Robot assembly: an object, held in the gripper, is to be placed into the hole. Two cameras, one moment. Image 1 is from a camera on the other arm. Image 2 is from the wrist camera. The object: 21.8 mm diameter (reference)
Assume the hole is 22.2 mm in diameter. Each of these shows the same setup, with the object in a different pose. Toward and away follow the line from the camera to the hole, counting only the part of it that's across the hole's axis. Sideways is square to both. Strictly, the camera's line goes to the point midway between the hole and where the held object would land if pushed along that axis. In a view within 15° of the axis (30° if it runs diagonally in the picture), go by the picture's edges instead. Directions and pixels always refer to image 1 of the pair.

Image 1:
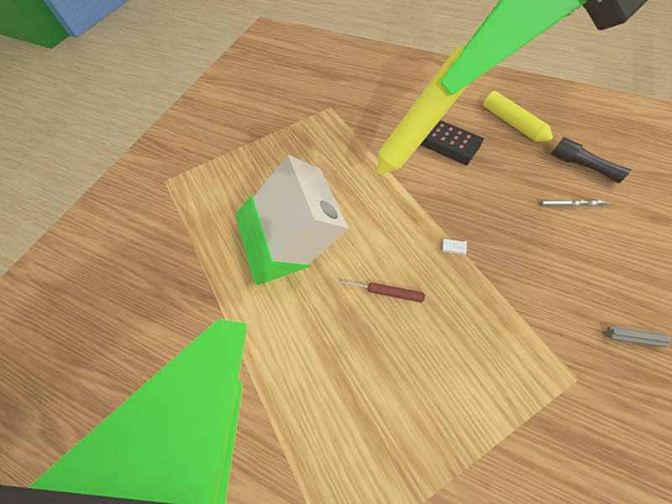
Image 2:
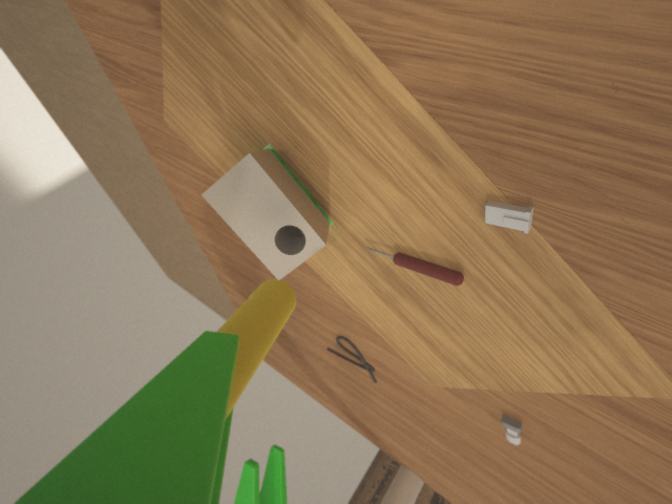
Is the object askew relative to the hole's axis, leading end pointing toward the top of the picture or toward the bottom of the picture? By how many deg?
down, 9°

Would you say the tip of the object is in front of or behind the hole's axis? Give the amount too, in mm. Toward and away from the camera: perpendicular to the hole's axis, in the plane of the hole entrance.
in front, 8.0 mm

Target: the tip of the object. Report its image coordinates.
(379, 172)

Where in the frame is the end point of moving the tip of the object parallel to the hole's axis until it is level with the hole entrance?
(331, 218)

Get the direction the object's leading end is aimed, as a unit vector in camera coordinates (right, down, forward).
[-0.53, 0.65, 0.55]

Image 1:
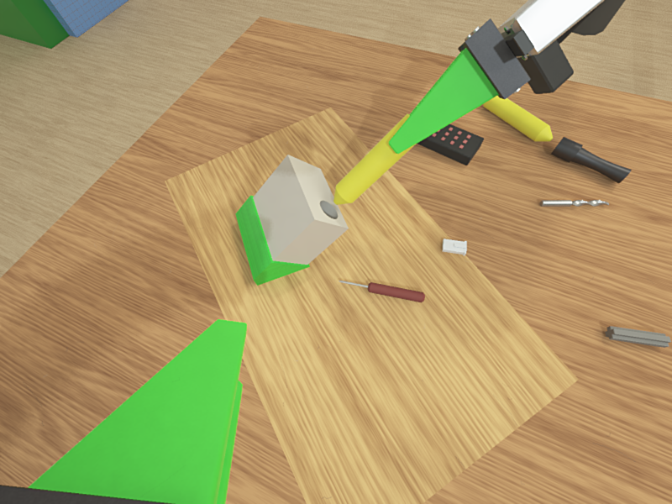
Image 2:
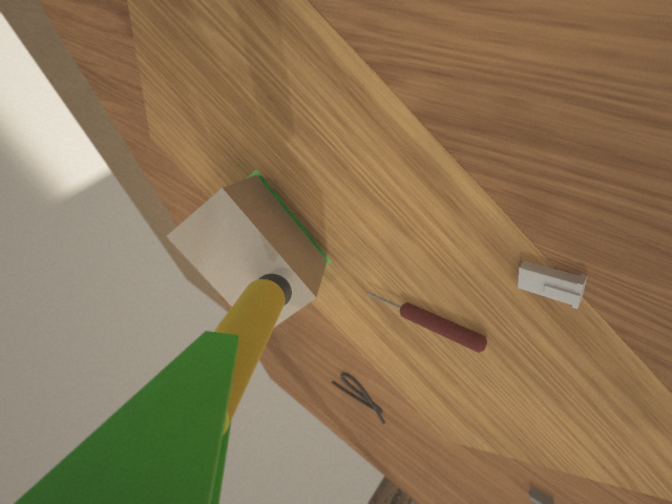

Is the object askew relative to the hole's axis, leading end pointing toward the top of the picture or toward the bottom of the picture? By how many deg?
0°

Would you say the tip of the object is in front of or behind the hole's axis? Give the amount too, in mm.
behind, 5.3 mm

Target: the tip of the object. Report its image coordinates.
(335, 202)

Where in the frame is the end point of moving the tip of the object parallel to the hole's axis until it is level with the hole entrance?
(330, 207)

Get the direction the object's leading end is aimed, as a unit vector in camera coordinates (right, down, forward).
[-0.66, 0.56, 0.51]

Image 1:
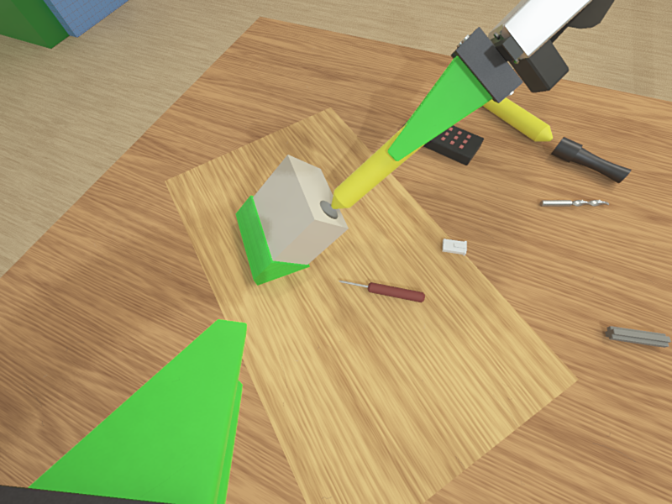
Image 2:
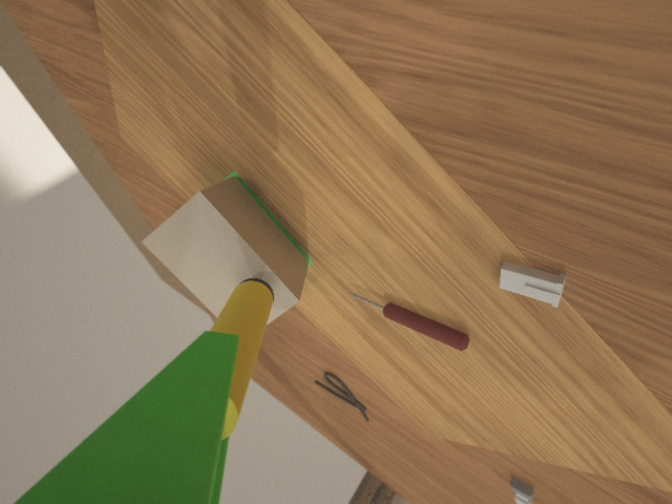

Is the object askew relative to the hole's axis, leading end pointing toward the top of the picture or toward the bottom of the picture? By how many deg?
up, 2°

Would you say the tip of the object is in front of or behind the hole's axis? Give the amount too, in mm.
behind, 5.0 mm

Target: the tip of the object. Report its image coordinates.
(332, 207)

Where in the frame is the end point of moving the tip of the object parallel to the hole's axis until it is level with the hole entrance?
(331, 208)

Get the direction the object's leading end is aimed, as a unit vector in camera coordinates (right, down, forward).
[-0.69, 0.54, 0.48]

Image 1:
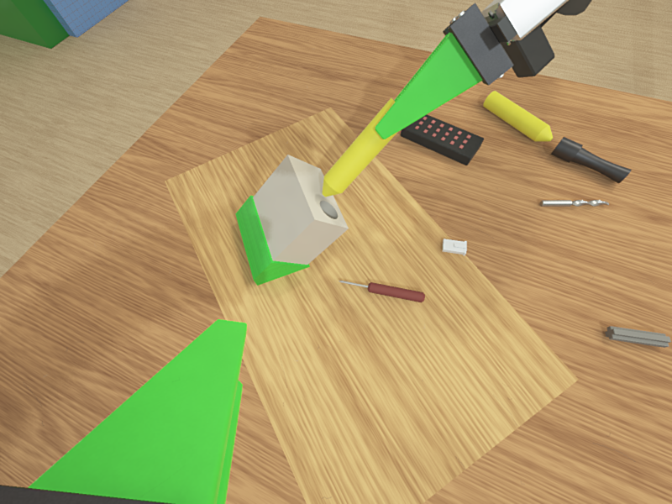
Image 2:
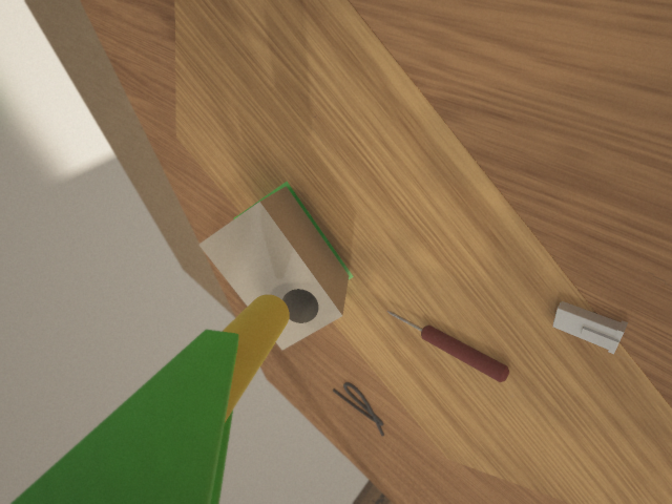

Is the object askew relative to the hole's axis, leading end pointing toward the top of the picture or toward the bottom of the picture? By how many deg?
down, 3°

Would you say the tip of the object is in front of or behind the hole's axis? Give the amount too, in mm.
in front, 0.2 mm

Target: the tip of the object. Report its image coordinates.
(324, 195)

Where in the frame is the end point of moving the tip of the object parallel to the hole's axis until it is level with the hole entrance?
(319, 199)

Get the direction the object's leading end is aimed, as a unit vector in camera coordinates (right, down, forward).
[-0.65, 0.64, 0.42]

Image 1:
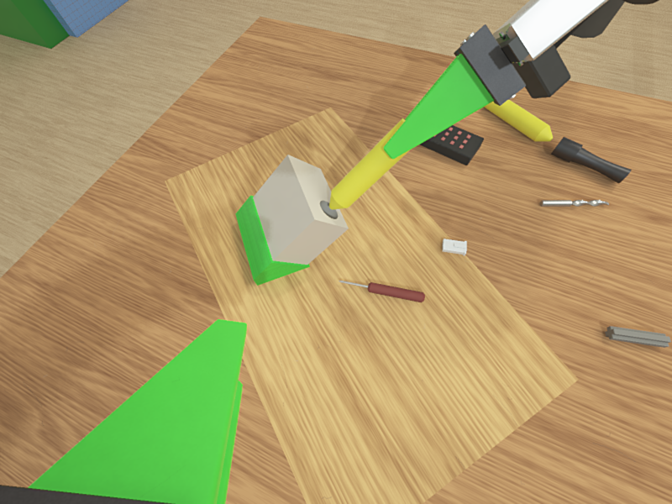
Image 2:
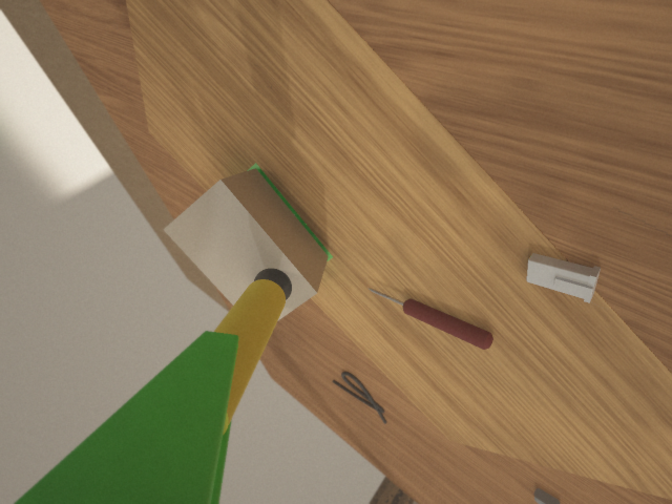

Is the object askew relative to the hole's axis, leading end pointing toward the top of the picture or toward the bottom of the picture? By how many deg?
0°

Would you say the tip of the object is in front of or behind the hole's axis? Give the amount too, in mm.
behind, 0.1 mm

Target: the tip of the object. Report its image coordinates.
(331, 207)

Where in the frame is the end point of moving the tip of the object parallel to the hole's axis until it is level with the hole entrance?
(328, 209)

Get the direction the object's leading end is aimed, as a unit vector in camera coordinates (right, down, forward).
[-0.66, 0.56, 0.51]
